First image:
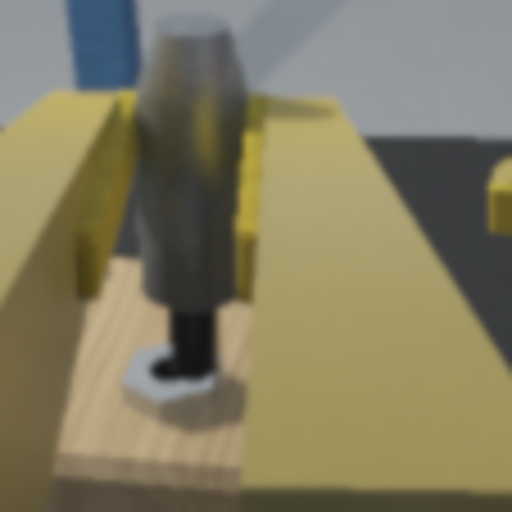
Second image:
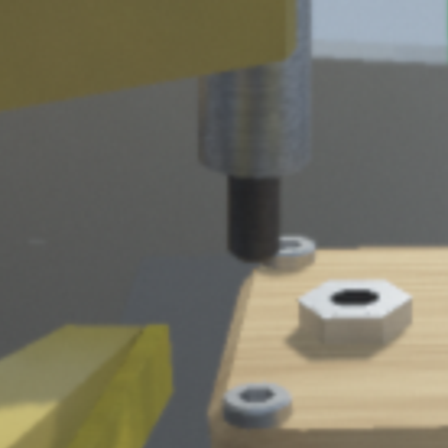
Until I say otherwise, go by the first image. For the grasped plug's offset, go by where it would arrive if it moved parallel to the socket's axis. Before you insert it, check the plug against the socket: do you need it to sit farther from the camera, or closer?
Farther
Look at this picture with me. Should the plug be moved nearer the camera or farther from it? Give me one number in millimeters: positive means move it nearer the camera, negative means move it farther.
-11.5 mm
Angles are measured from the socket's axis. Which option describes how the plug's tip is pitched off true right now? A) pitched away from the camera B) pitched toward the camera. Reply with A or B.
B
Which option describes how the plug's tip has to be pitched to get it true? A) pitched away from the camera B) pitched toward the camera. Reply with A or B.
A
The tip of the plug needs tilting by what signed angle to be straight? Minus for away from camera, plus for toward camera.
-2°
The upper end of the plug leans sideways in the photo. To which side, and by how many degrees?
Right, 4°
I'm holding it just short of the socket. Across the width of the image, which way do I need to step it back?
To the left.
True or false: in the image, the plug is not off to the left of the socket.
True
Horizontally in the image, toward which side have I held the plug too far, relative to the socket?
The right.
